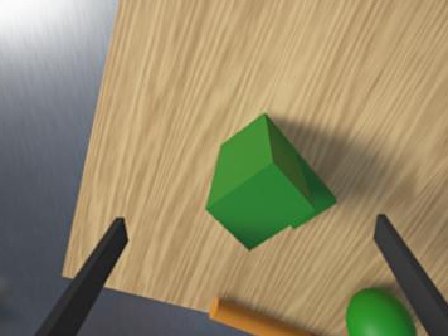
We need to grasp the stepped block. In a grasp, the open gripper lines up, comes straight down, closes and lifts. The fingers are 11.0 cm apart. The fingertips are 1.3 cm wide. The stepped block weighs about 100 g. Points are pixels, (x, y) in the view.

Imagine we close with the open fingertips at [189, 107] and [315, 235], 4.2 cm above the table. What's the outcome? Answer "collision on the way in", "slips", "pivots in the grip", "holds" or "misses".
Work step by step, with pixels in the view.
Way in: clear.
The fingers overlap it by 2.7 cm from their tips.
Width at the pads: 3.3 cm
Once gripped, the pads press on it head-on.
Weight: about 100 g
Center of mass: [265, 174], 0.9 cm horizontally from the middle of where it's gripped
The pads can hold that.
Answer: holds
